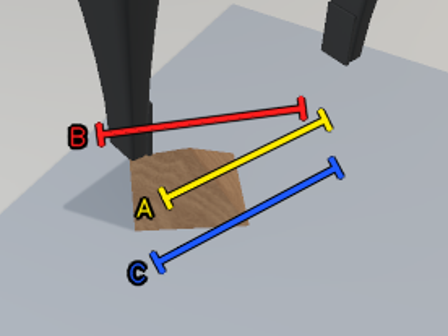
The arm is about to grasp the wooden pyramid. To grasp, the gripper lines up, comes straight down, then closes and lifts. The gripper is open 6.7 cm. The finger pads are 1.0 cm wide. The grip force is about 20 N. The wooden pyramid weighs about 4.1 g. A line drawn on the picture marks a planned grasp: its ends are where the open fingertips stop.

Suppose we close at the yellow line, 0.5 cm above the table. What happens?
A finger hits the wooden pyramid on the way in.
